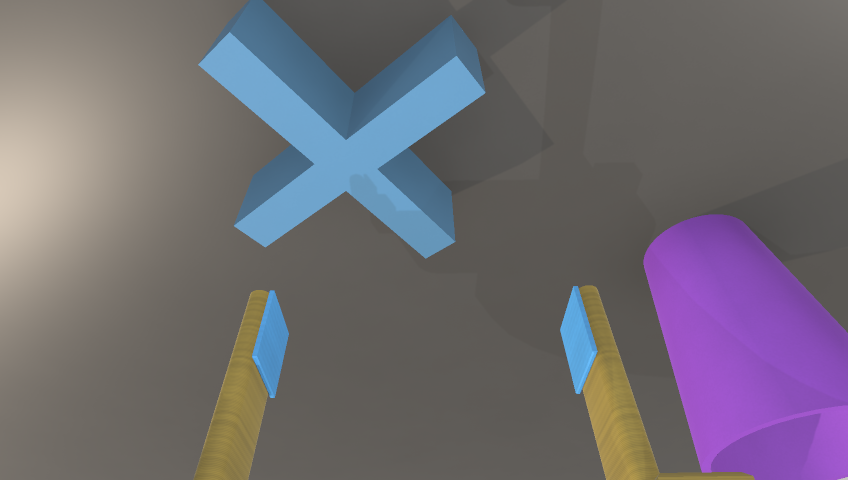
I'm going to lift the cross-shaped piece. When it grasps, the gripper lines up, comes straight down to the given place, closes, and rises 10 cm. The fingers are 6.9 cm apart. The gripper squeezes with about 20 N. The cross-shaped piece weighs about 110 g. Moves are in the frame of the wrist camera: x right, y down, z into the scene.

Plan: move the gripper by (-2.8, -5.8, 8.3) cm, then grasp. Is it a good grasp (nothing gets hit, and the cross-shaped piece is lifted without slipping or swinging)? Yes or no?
Yes

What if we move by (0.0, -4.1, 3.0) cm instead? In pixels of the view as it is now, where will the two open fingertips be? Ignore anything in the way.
(310, 164) and (537, 161)

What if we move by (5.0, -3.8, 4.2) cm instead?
(472, 176) and (683, 174)

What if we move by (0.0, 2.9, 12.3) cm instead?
(353, 335) and (494, 333)

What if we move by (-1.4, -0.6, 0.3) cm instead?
(229, 286) and (506, 283)

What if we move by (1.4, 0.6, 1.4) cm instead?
(347, 325) and (602, 322)

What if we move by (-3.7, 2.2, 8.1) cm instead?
(247, 336) and (417, 334)

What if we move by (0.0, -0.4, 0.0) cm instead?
(282, 296) and (566, 292)

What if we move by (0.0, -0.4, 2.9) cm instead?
(309, 285) and (539, 282)
